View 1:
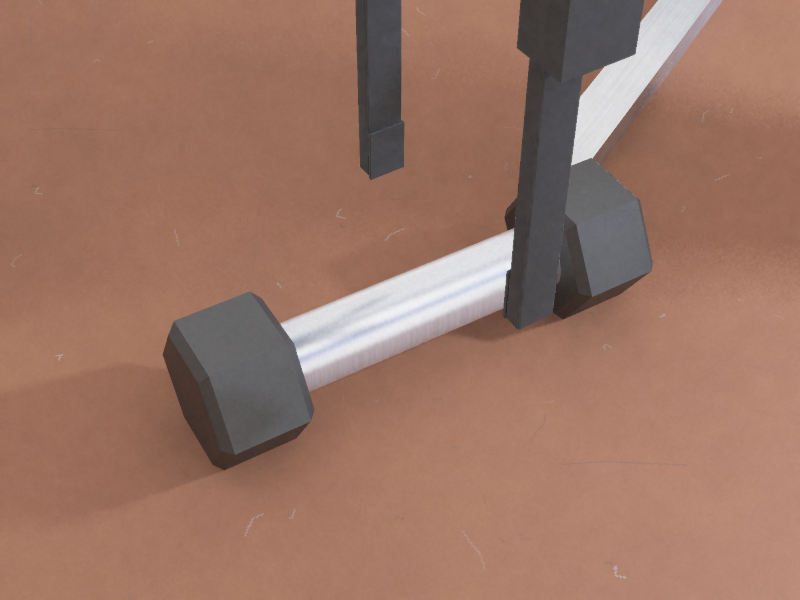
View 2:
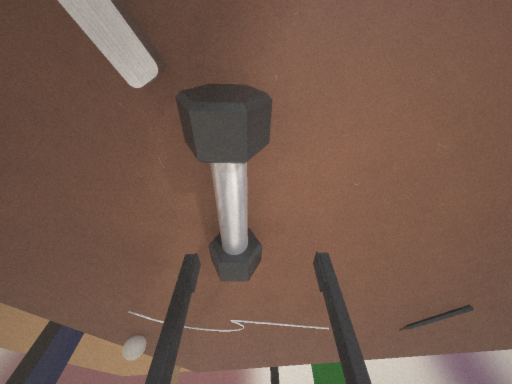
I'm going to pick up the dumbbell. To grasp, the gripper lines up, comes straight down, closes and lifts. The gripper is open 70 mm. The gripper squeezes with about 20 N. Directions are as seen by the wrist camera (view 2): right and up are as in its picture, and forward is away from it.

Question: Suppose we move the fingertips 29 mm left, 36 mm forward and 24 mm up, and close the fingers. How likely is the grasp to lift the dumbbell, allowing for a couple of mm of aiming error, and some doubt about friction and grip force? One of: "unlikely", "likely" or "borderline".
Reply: borderline
